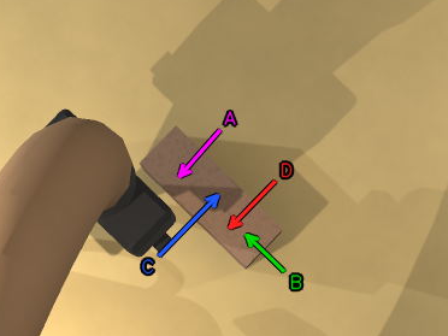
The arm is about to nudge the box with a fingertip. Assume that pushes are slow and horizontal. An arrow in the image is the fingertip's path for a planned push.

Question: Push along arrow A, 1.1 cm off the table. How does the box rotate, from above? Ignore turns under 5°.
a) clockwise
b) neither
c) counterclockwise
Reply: c
